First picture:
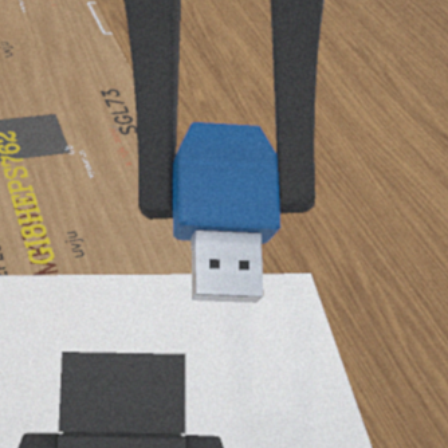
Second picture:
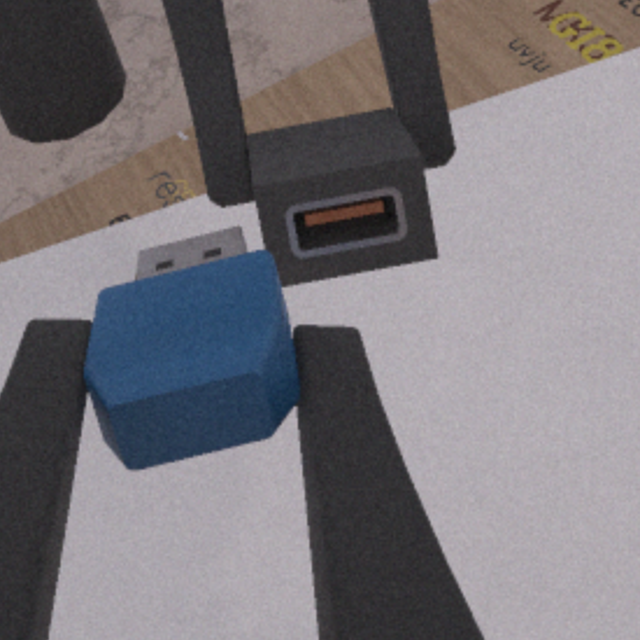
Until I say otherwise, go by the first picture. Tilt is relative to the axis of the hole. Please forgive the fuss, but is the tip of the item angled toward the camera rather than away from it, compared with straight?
Yes
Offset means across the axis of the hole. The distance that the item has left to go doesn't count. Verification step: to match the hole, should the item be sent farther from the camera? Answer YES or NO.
YES
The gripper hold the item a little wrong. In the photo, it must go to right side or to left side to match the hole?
Left side
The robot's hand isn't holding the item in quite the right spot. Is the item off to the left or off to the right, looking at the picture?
It's off to the right.
